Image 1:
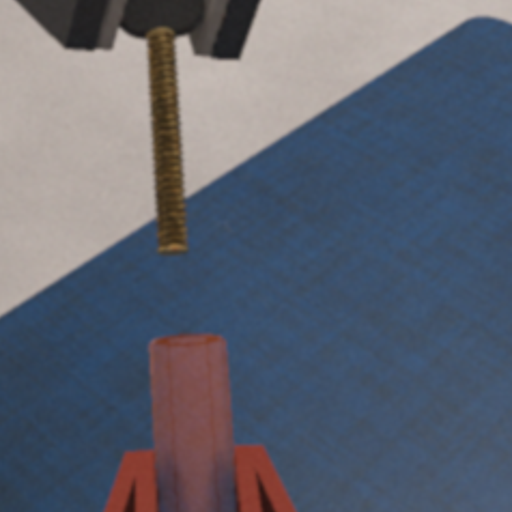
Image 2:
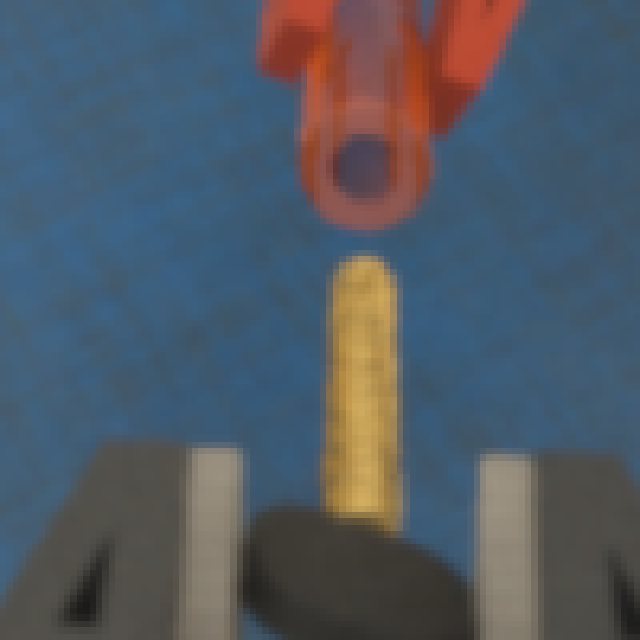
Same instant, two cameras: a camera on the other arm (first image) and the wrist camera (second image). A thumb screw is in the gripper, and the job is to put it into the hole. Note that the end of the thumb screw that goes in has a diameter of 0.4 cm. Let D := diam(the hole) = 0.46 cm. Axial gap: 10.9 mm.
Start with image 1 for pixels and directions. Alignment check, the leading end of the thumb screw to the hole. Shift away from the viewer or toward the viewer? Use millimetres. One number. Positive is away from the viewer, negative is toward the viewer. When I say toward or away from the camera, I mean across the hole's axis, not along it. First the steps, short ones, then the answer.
Image 1: tip at [173, 252], hole at [187, 340]
Image 2: tip at [364, 288], hole at [365, 168]
Let g be the gap along the axis, d the offset away from image 1's camera, and s the offset to the right in image 1
s ≈ -1.1 mm
In image 1 it looks 10.3 mm out along the axis: 0.99 g - 0.16 d = 10.3
In image 2 it looks 6.9 mm out along the axis: 0.36 g + 0.89 d - 0.29 s = 6.9
Solving: g = 10.9 mm, d = 3.0 mm
=> -3.0
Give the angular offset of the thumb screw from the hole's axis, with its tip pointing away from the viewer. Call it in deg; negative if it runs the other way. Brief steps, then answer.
Tip at [173, 252]
30 mm back along its center line: [160, 26]
If it were straight, that would be at [160, 26]
The difference has a component of 0.0 px toward the viewer
At about 3.01 px/mm, that's 0.0 / 3.01 = 0.0 mm
Its rear end leans asin(0.0 / 30) = 0° that way
=> 0
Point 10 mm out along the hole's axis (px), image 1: [182, 254]
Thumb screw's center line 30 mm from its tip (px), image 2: [360, 559]
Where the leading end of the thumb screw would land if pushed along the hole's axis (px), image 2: [365, 216]
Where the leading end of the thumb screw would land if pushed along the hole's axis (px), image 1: [178, 344]
